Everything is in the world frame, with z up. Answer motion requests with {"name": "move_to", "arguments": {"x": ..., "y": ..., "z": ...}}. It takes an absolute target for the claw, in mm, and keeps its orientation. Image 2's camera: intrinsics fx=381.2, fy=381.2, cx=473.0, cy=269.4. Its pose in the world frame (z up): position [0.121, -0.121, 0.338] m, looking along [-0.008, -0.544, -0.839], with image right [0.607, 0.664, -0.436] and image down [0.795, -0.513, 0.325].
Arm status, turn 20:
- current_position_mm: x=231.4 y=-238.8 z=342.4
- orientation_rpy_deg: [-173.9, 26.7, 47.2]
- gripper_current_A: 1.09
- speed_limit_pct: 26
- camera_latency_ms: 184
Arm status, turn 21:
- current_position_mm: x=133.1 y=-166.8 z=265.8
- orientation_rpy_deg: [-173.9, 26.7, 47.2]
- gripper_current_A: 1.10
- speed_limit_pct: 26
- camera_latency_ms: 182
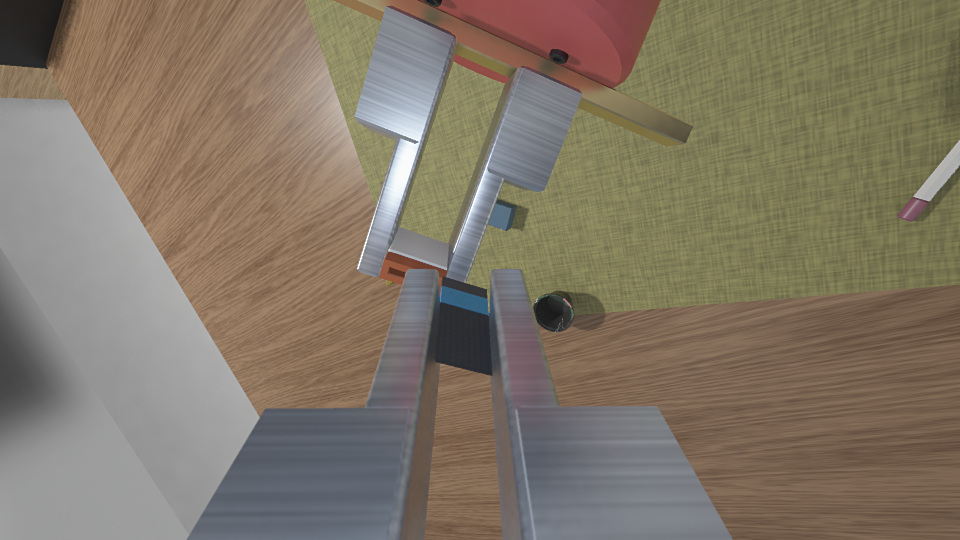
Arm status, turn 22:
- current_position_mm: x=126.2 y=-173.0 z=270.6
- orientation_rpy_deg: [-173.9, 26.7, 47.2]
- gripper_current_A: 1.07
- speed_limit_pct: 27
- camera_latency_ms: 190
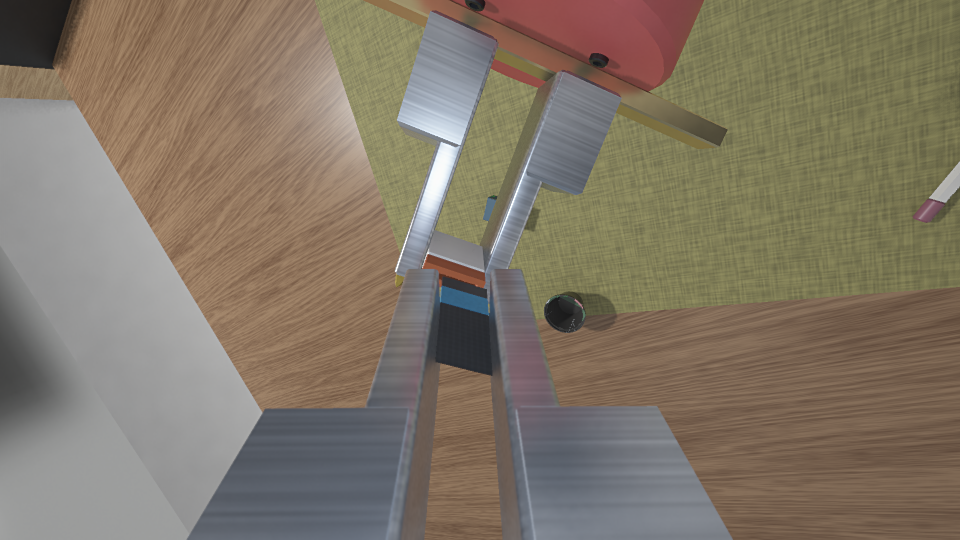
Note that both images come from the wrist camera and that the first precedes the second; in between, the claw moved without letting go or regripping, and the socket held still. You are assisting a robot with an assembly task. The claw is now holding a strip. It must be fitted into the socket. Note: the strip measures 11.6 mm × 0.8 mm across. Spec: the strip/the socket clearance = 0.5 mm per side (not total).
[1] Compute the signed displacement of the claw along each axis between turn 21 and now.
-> x=-6.9 y=-6.2 z=4.8

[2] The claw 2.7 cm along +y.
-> {"name": "move_to", "arguments": {"x": 126.2, "y": -146.0, "z": 270.6}}

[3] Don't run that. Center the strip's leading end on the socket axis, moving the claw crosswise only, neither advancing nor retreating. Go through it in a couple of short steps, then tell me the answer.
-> Now at x=126.2 y=-173.0 z=270.6
Move by x=-0.7 y=-3.2 z=1.3
x: 126.2 - 0.7 = 125.5
y: -173.0 - 3.2 = -176.2
z: 270.6 + 1.3 = 271.9
Answer: {"name": "move_to", "arguments": {"x": 125.5, "y": -176.2, "z": 271.9}}
